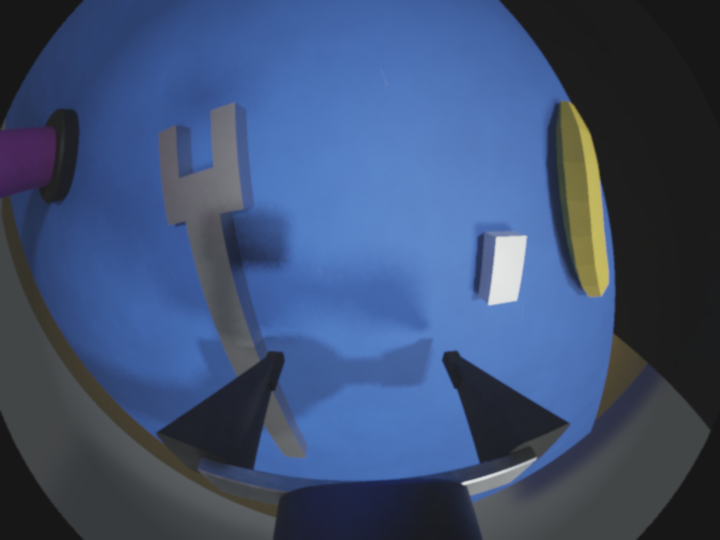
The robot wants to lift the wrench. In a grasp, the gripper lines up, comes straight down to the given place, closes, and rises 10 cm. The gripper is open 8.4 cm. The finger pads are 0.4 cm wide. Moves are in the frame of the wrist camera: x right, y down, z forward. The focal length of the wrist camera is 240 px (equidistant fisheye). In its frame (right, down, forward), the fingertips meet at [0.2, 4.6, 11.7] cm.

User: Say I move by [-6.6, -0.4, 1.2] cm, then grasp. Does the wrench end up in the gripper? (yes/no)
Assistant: yes
